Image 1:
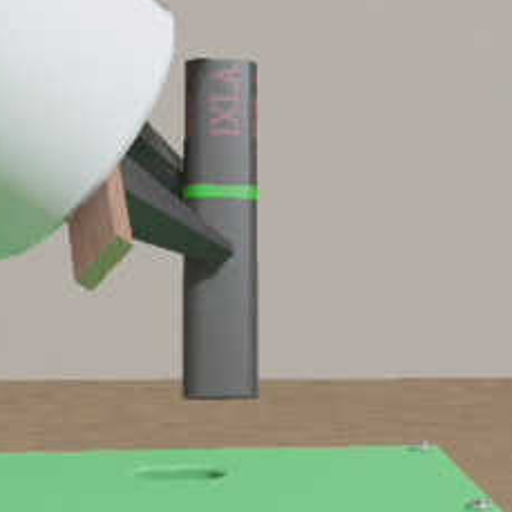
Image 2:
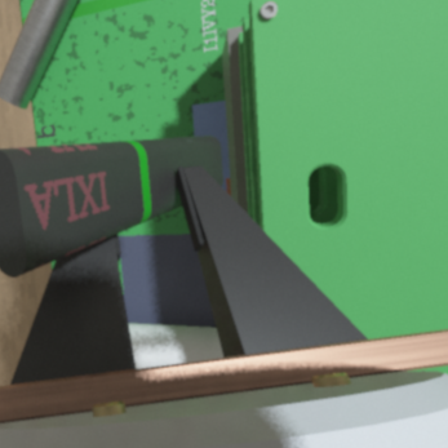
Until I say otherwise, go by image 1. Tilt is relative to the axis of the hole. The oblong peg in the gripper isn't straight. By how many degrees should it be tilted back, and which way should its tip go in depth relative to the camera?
20°, tip away from the camera
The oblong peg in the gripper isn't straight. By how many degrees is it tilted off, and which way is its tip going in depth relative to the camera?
20°, tip toward the camera
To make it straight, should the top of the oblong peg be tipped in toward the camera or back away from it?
It should be tipped 20 degrees in toward the camera.
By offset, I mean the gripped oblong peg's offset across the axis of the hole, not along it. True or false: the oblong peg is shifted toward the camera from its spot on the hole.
False
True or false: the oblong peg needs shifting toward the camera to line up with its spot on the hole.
True
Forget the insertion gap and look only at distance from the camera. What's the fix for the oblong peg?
Move it toward the camera.
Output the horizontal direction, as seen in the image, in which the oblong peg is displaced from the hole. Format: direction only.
right
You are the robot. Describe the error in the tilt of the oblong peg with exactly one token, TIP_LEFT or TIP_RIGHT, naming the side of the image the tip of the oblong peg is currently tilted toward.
TIP_RIGHT
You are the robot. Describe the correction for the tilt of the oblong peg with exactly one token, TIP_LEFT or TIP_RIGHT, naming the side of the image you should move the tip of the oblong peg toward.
TIP_LEFT
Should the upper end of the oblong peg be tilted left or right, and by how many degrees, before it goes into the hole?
Right, 3 degrees
